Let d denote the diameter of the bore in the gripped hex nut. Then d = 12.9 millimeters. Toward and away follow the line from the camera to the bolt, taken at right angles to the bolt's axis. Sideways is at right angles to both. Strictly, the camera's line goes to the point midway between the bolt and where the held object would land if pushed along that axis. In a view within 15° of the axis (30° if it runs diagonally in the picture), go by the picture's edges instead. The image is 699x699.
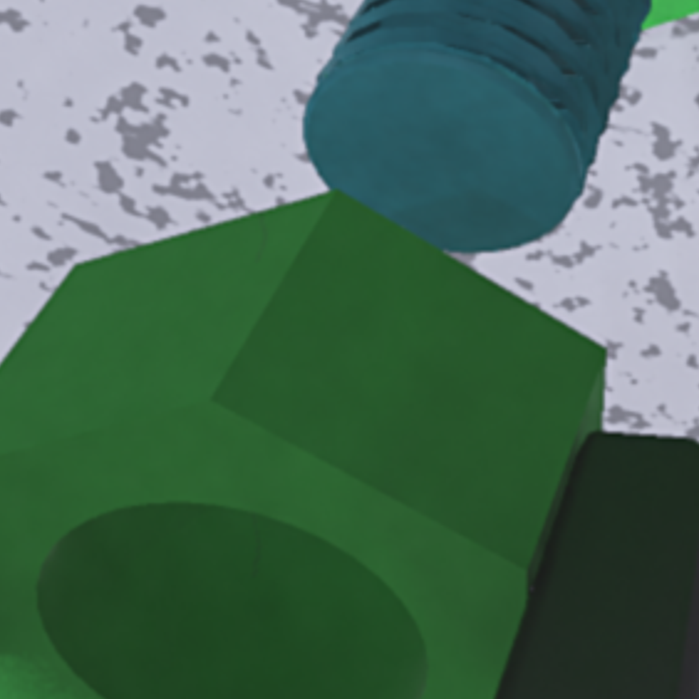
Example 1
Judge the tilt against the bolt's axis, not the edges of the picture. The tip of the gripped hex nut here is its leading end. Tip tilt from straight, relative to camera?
5° away from the camera.
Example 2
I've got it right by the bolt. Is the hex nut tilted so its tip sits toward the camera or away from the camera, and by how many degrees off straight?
Tip away from the camera, 5°
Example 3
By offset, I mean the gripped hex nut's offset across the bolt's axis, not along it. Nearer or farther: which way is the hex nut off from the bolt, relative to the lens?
Farther
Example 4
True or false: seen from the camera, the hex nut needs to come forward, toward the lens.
True
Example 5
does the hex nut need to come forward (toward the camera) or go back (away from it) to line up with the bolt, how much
forward, 2.9 mm
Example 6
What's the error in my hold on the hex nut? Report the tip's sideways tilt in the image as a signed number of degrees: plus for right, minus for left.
2°
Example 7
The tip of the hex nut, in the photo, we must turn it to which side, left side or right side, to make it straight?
left
